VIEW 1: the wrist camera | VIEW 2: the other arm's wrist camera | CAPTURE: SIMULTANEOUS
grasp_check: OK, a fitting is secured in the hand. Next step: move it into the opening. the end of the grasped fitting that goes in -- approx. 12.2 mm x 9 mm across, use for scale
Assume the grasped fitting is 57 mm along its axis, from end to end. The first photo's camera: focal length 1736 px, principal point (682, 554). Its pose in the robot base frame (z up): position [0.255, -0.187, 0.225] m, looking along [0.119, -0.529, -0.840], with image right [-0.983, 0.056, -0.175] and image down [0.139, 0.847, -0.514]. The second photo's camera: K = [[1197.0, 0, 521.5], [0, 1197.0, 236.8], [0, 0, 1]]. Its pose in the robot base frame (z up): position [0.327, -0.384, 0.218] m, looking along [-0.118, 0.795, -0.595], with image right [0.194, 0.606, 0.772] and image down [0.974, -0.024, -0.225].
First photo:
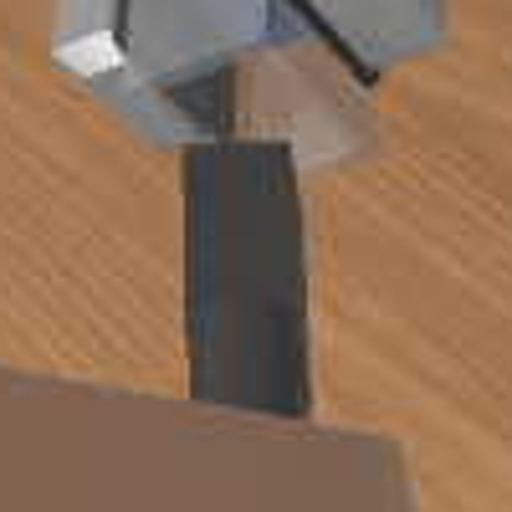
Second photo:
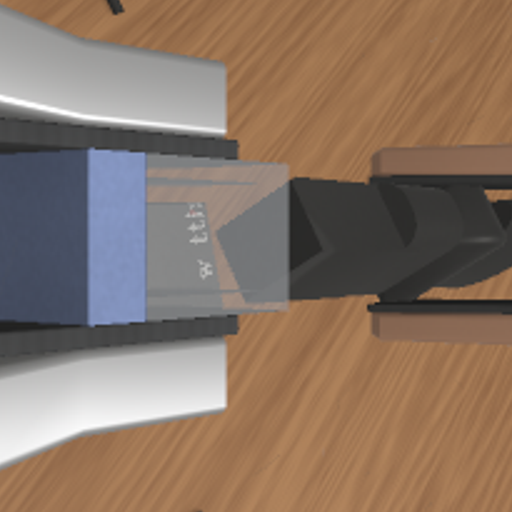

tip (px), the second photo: (267, 240)
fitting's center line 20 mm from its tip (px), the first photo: (251, 382)
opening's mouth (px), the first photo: (253, 124)

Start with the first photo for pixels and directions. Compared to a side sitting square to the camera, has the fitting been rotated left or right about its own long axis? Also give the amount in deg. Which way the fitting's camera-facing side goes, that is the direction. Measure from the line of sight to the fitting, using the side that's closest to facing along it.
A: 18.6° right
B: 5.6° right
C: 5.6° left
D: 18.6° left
C
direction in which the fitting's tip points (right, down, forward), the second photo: [-0.42, -0.01, -0.91]

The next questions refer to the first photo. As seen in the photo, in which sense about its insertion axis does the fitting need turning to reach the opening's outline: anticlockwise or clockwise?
anticlockwise
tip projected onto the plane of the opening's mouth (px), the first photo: (247, 124)

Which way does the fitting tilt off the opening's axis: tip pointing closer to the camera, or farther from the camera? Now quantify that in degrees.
closer, 5.6°

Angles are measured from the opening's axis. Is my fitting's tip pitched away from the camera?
No.

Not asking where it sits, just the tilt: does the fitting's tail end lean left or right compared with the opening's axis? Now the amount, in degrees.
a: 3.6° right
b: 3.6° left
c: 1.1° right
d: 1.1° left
a

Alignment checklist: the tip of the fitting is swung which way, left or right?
left
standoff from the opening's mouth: 6.1 mm
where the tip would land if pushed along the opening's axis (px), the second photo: (225, 241)
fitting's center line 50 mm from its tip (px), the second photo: (477, 242)
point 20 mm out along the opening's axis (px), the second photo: (348, 237)

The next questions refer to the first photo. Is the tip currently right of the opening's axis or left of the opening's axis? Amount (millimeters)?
left, 0.5 mm

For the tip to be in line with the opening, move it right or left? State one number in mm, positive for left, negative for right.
-0.5
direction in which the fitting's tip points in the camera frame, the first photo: [-0.11, -0.94, 0.33]
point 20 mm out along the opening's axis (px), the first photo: (245, 310)
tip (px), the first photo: (245, 178)
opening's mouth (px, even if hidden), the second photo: (223, 237)

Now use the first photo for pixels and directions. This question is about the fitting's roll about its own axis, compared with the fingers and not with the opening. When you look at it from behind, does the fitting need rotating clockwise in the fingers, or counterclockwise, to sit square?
counterclockwise

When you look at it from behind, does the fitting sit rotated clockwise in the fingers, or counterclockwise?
clockwise
